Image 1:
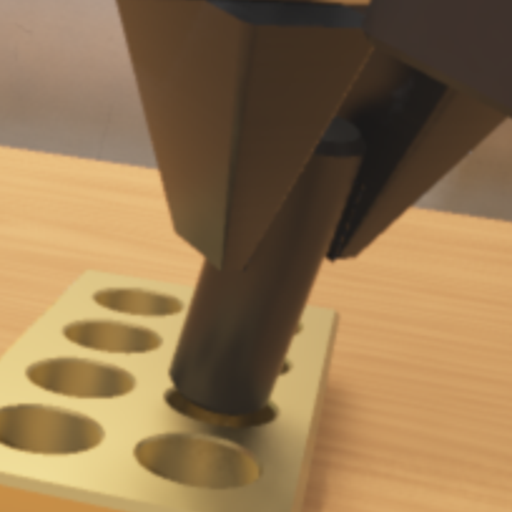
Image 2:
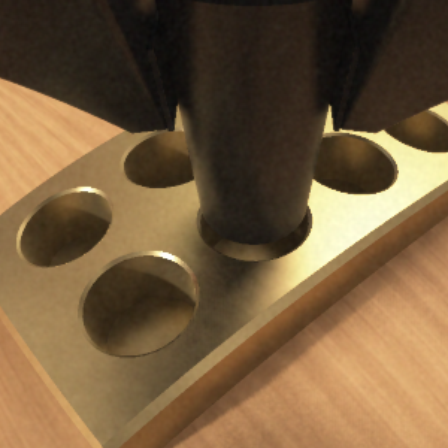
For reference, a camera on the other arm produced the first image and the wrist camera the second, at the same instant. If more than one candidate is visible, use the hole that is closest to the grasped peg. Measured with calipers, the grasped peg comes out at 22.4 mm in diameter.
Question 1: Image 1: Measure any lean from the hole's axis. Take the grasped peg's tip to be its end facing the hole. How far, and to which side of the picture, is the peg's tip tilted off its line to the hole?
8° to the left

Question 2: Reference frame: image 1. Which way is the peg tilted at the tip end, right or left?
Left

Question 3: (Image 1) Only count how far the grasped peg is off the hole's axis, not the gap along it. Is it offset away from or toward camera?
Away

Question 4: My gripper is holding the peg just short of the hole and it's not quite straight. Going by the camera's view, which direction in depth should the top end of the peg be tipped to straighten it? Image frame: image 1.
Away from the camera

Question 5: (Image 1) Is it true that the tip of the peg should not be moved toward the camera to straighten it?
No

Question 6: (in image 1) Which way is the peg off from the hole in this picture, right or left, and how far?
Left, 1 mm
